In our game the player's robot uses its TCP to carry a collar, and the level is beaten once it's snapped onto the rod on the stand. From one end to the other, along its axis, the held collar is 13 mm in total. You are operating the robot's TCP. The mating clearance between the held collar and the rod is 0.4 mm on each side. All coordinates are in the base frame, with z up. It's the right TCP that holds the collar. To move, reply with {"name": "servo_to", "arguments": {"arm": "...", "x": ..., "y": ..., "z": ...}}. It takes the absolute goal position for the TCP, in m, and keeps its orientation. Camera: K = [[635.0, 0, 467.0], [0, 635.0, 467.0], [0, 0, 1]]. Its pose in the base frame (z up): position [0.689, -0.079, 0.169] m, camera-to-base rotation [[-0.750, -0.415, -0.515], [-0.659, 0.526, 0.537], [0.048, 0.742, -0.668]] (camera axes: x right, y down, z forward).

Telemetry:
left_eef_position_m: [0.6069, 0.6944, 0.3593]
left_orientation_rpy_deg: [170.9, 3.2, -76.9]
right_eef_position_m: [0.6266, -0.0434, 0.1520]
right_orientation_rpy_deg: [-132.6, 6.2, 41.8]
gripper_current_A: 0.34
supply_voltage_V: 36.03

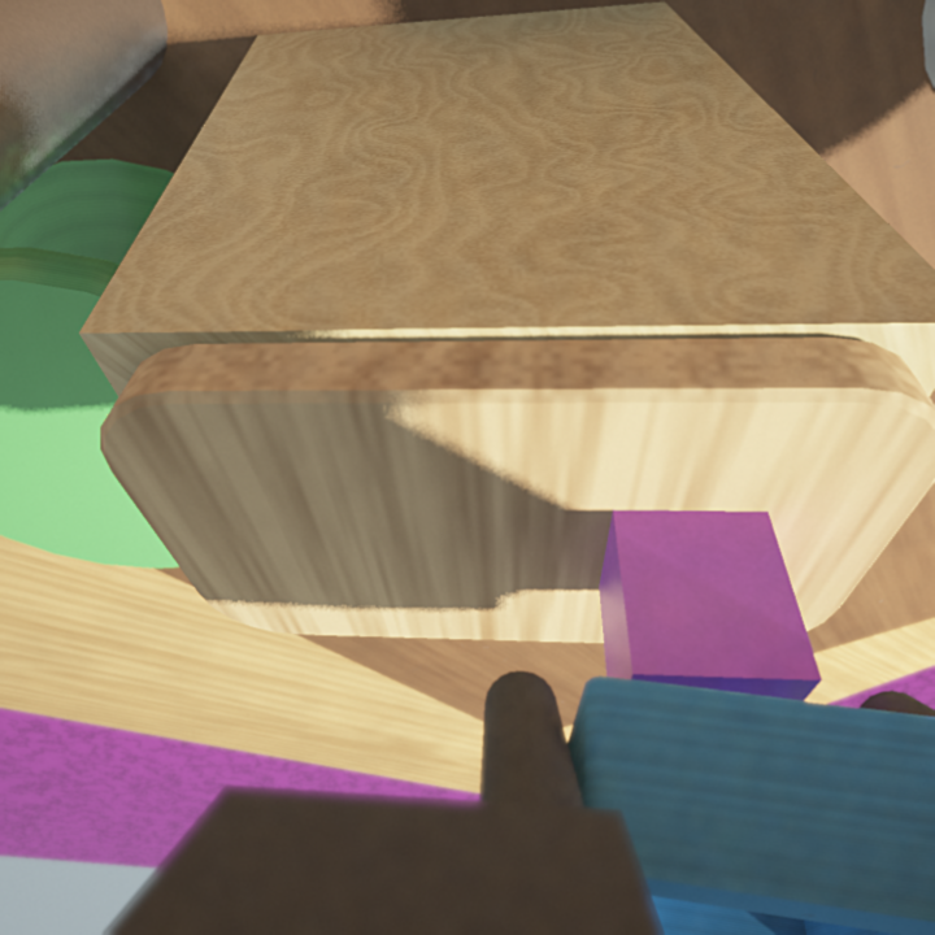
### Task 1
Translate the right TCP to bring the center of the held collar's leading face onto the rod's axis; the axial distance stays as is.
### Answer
{"name": "servo_to", "arguments": {"arm": "right", "x": 0.6257, "y": -0.0425, "z": 0.1520}}

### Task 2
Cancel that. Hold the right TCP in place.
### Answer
{"name": "servo_to", "arguments": {"arm": "right", "x": 0.6266, "y": -0.0434, "z": 0.1520}}

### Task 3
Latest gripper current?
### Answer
0.34 A
